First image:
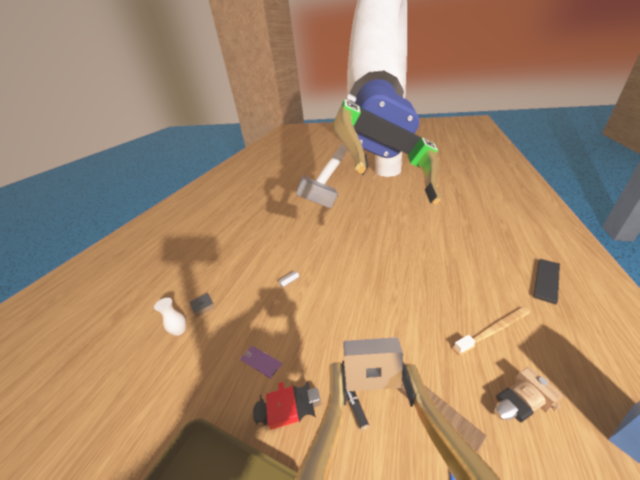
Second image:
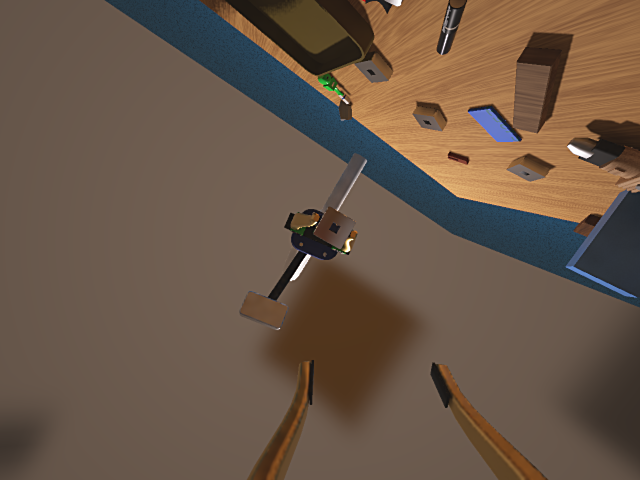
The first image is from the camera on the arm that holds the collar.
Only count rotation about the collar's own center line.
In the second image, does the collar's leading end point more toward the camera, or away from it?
toward
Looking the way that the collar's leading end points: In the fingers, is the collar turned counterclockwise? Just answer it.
yes
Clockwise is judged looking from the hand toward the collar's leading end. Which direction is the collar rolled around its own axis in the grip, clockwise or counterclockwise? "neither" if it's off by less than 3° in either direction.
counterclockwise
